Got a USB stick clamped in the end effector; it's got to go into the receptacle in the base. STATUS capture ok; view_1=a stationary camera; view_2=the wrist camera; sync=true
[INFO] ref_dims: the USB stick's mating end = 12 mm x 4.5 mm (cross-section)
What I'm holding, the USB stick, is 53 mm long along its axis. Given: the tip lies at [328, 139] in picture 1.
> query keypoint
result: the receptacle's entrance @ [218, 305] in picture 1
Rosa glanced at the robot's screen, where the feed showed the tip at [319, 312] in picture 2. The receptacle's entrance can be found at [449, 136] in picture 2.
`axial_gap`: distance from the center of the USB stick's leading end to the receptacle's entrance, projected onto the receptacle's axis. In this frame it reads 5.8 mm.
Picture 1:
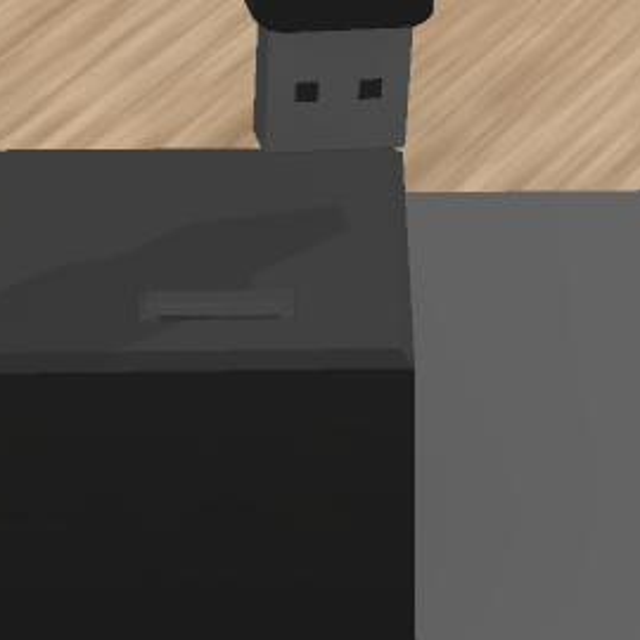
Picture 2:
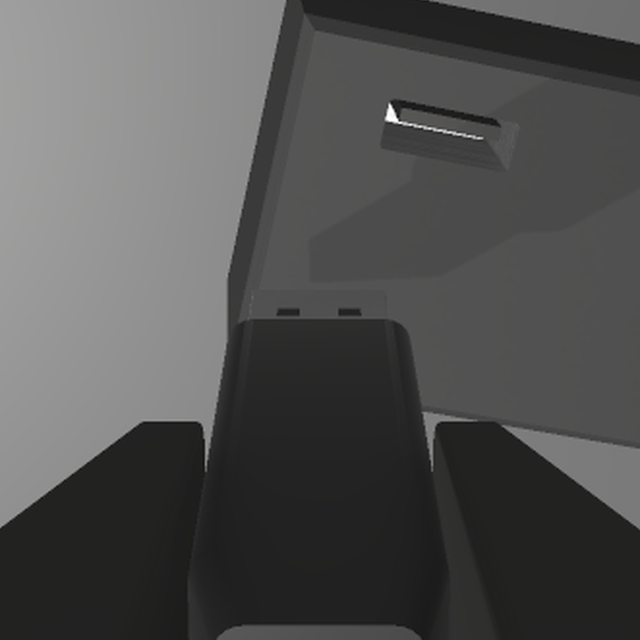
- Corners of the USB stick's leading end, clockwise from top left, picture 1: [251, 131], [393, 123], [406, 148], [263, 156]
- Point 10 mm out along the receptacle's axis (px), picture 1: [215, 194]
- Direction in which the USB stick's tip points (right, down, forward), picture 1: [-0.09, 0.84, 0.54]
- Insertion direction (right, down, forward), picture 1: [-0.03, 0.84, 0.55]
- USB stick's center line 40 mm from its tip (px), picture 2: [319, 548]
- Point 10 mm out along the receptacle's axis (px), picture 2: [467, 165]
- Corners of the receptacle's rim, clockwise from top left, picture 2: [390, 98], [520, 123], [507, 173], [378, 148]
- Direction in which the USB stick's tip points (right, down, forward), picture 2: [0.00, -0.25, 0.97]
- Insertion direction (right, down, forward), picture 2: [-0.06, -0.26, 0.96]
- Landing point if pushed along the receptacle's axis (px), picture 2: [315, 289]
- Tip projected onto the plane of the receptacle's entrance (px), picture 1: [329, 202]
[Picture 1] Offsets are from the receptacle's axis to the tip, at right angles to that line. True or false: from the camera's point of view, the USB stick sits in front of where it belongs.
False
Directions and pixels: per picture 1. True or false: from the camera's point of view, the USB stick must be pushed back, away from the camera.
False
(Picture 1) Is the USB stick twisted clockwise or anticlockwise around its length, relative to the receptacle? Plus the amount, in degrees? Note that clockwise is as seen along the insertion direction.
Anticlockwise, 12°
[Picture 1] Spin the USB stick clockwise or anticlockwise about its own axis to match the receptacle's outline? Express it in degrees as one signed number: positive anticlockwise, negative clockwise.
-12
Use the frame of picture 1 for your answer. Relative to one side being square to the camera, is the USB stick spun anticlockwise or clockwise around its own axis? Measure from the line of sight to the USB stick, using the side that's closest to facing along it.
Anticlockwise
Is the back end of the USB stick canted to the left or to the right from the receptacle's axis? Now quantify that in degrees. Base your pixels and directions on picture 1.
Right, 4°
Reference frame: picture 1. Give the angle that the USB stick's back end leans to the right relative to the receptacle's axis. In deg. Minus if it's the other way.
4
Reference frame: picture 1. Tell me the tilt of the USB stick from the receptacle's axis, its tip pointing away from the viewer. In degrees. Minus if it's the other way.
0
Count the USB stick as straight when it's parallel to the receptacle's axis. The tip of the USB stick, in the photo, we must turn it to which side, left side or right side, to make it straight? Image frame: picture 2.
left
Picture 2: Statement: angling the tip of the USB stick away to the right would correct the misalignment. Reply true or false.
false
